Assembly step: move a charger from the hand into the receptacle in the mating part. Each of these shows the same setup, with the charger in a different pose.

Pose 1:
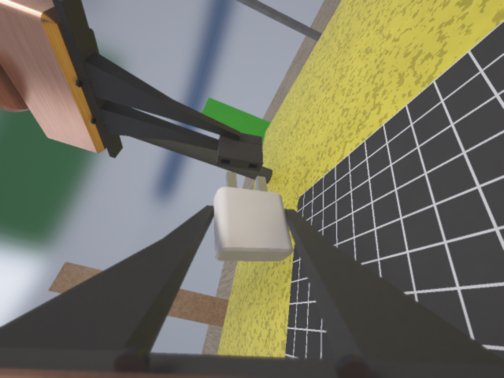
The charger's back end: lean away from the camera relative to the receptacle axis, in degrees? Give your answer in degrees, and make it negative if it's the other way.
-2.4
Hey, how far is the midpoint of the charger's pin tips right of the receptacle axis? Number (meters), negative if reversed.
0.005
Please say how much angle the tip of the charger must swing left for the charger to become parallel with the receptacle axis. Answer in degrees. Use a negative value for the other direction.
-5.9
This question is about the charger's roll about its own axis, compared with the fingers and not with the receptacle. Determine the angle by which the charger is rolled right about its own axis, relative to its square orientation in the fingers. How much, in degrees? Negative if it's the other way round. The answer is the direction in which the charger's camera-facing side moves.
19.1
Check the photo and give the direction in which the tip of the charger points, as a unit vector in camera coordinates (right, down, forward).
[-0.12, -0.80, 0.58]

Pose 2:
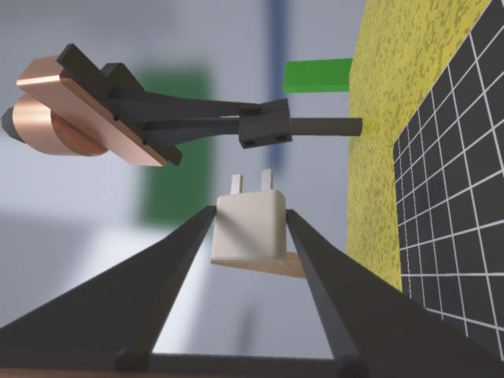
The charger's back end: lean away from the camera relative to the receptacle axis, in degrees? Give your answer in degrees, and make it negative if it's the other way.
1.8
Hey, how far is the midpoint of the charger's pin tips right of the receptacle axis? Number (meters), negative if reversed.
-0.010
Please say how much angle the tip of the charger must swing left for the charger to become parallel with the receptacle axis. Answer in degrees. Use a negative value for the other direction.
2.5
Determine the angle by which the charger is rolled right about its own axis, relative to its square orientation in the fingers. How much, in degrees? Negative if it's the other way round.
-24.5
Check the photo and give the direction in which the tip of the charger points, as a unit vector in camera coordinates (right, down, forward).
[0.04, -0.91, 0.41]

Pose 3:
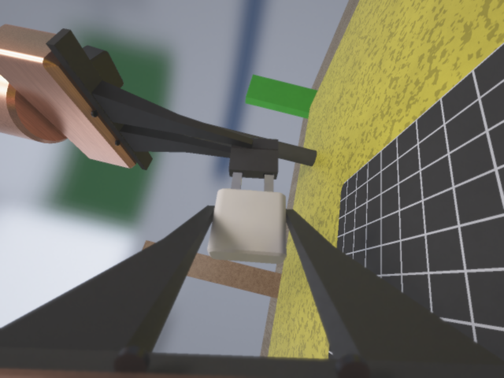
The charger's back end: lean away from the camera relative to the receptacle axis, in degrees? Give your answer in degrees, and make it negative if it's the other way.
-6.1
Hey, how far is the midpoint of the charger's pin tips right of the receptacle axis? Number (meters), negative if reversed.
0.000
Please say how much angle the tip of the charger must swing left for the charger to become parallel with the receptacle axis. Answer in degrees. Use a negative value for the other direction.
1.2
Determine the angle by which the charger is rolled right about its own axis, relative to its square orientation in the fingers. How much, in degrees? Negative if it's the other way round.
0.2
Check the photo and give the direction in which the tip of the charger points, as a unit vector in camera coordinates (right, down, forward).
[0.06, -0.83, 0.56]
